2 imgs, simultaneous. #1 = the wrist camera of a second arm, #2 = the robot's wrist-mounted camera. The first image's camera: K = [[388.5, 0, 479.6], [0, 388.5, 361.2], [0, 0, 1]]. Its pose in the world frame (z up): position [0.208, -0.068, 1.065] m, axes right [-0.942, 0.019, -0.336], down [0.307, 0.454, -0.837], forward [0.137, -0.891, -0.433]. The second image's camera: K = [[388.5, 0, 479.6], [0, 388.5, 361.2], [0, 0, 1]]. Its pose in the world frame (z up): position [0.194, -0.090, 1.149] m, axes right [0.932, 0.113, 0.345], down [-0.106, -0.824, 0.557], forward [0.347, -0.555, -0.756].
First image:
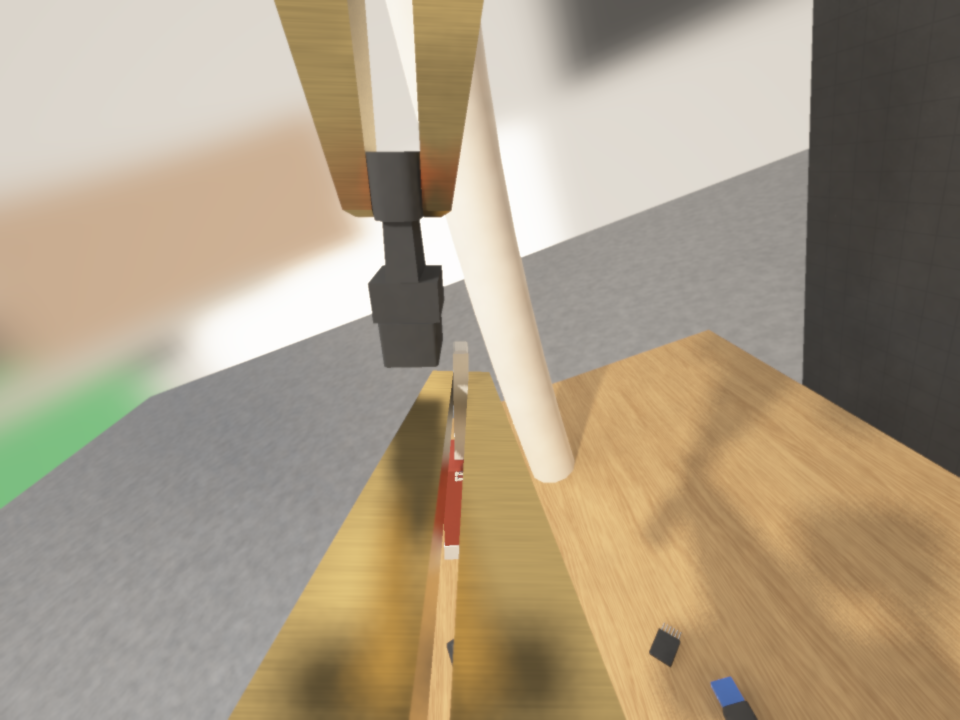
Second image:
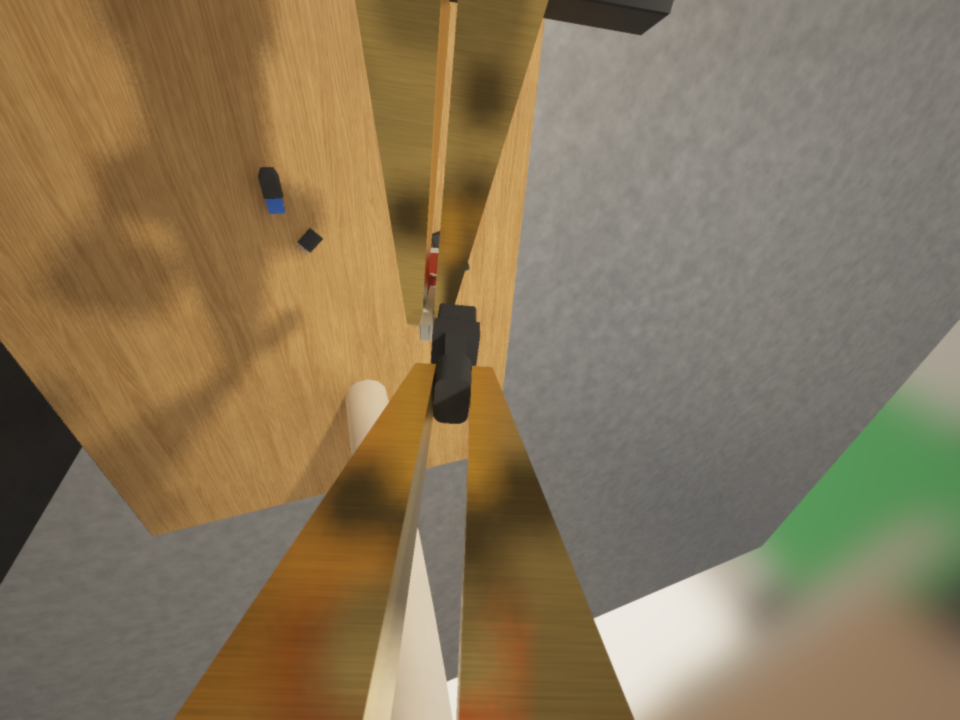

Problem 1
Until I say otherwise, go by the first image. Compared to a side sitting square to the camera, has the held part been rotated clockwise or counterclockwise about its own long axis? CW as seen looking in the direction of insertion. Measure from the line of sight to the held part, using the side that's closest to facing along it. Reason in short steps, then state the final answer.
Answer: Across its leading end, its midline runs from (389, 352) to (441, 351)
Square to the camera, that would run from (389, 354) to (441, 349)
So it's rolled about 10° clockwise
Answer: clockwise

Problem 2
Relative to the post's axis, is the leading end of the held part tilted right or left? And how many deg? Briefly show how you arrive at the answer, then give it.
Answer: Leading end at (415, 352)
30 mm back along its center line: (403, 232)
If it were straight, that would be at (407, 232)
The difference has a component of 4.2 px left
At about 4.52 px/mm, that's 4.2 / 4.52 = 0.9 mm
Its back end leans asin(0.9 / 30) = 2° that way, so its leading end points right
Answer: right, 2°

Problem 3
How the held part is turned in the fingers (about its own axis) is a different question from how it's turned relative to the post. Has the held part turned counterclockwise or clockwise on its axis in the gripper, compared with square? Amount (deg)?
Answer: clockwise, 3°

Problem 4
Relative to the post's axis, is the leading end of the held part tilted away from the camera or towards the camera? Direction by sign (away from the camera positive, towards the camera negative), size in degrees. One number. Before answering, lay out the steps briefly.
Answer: If it were straight, the held part would be seen about 65° from end-on
It's seen about 63° from end-on
Its back end leans 65 - 63 = 2° towards the camera, so its leading end points away from the camera
Answer: 2

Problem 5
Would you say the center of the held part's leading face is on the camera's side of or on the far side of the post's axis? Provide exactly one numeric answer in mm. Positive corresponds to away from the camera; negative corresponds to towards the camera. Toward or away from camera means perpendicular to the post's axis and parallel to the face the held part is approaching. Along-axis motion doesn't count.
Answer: -4.4

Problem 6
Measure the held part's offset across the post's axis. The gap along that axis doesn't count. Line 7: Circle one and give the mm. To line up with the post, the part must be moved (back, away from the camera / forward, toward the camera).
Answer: Back, away from the camera, 4.4 mm
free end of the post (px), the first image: (460, 345)
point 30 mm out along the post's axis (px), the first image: (459, 231)
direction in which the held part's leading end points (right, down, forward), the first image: [0.01, 0.88, 0.48]
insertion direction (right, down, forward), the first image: [-0.02, 0.89, 0.45]
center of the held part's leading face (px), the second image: (456, 324)
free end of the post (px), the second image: (424, 333)
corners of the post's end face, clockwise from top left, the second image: (420, 326), (428, 326), (428, 340), (421, 340)
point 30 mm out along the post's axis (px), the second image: (413, 380)
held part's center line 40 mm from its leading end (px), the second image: (452, 389)
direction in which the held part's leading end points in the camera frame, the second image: [-0.03, -0.54, 0.84]
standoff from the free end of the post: 0.5 mm
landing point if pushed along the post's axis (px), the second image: (456, 324)
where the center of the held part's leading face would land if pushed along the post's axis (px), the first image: (415, 354)

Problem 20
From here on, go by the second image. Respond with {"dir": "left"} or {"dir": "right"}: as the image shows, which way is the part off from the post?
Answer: {"dir": "right"}

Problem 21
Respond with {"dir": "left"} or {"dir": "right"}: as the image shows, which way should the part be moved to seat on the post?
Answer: {"dir": "left"}
